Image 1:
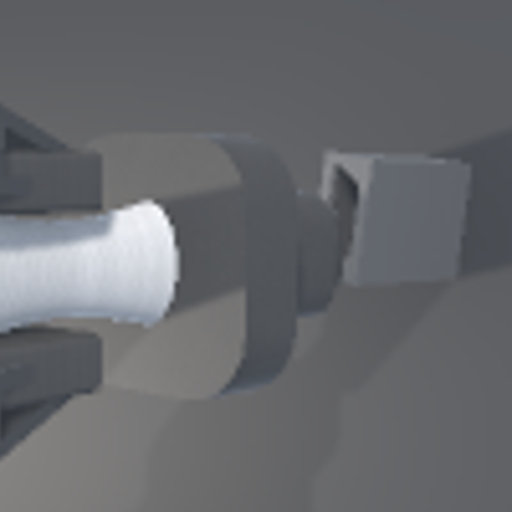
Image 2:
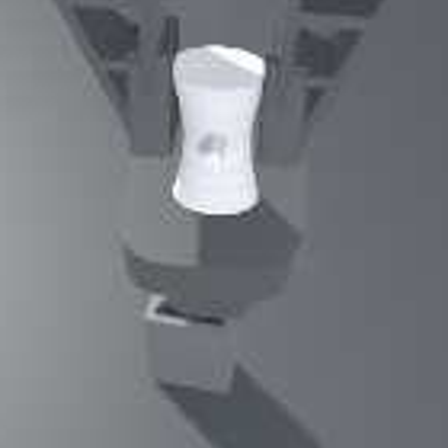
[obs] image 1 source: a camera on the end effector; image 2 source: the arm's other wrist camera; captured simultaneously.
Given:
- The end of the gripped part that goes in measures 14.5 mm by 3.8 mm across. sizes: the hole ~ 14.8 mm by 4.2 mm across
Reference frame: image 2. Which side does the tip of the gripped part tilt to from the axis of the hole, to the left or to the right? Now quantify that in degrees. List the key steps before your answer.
Tip at (212, 309)
50 mm back along its center line: (216, 161)
If it were straight, that would be at (209, 161)
The difference has a component of 6.7 px to the right
At about 5.57 px/mm, that's 6.7 / 5.57 = 1.2 mm
Its back end leans asin(1.2 / 50) = 1° that way, so its tip points to the left
Answer: left, 1 deg
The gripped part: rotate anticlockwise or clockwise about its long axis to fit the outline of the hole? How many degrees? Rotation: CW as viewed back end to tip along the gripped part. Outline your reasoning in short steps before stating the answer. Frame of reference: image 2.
Across its tip, its midline runs from (183, 306) to (242, 311)
Matched to the hole, that would run from (183, 303) to (241, 314)
So it's rolled about 8° anticlockwise
Answer: clockwise, 8 deg
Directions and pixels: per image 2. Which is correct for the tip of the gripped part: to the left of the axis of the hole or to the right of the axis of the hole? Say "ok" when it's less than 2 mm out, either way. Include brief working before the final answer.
Tip at (212, 309), hole at (191, 309)
Gap along the axis ≈ 1.5 mm
Pushed straight in, it lands at (212, 312)
Its miss has a component of 21.4 px to the right
Scale that way ≈ 4.49 px/mm
Offset = 21.4 / 4.49 = 4.8 mm
Answer: right
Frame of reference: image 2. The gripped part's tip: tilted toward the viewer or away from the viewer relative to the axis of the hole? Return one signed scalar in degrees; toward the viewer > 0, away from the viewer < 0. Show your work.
If it were straight, the gripped part would be seen about 31° from end-on
It's seen about 31° from end-on
Its back end leans 31 - 31 = 0°
Answer: 0
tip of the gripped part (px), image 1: (332, 249)
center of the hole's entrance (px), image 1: (340, 217)
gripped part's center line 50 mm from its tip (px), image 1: (98, 266)
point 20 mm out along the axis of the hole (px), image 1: (257, 218)
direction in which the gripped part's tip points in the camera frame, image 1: [0.72, 0.01, 0.69]
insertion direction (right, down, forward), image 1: [0.72, 0.03, 0.69]
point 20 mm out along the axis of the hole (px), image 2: (188, 258)
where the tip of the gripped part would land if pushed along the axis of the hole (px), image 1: (337, 249)
